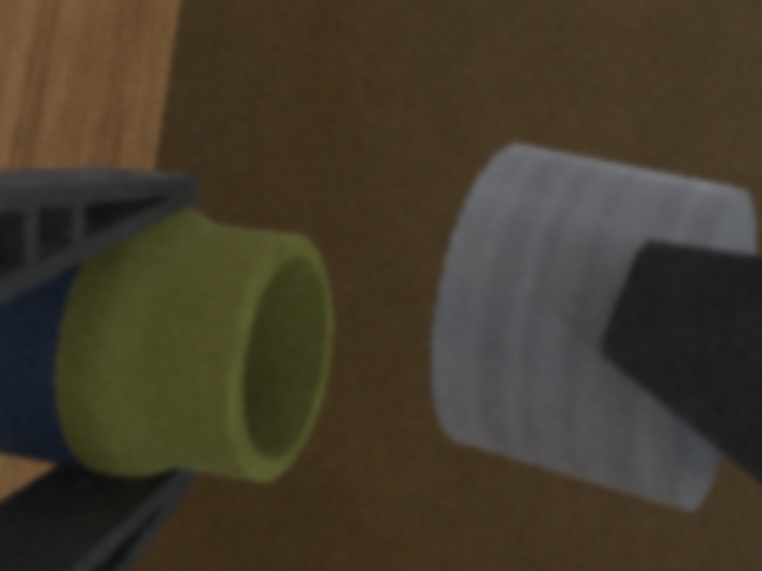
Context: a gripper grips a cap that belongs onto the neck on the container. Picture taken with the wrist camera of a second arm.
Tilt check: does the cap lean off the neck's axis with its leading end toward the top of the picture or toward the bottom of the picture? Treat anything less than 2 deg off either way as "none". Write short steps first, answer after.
Leading end at (491,289)
10 mm back along its center line: (589,313)
If it were straight, that would be at (592,301)
The difference has a component of 13.0 px toward the bottom of the picture
At about 11.08 px/mm, that's 13.0 / 11.08 = 1.2 mm
Its tail end leans asin(1.2 / 10) = 7° that way, so its leading end points toward the top of the picture
=> up
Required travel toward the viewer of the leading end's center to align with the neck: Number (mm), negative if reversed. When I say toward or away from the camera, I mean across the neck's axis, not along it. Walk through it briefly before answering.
Leading end at (491,289), neck at (287,356)
Gap along the axis ≈ 20.2 mm
Pushed straight on, it lands at (302,266)
Its miss has a component of 2.1 px away from the viewer
Scale that way ≈ 4.01 px/mm
Offset = 2.1 / 4.01 = 0.5 mm
=> 0.5
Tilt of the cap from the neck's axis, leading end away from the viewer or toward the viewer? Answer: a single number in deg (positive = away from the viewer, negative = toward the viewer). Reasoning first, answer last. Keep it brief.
If it were straight, the cap would be seen about 74° from end-on
It's seen about 70° from end-on
Its tail end leans 74 - 70 = 4° toward the viewer, so its leading end points away from the viewer
=> 4
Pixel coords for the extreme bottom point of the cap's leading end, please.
(459,440)
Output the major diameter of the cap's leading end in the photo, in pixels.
302 px
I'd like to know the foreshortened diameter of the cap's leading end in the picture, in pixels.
99 px
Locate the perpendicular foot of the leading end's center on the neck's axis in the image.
(480,383)
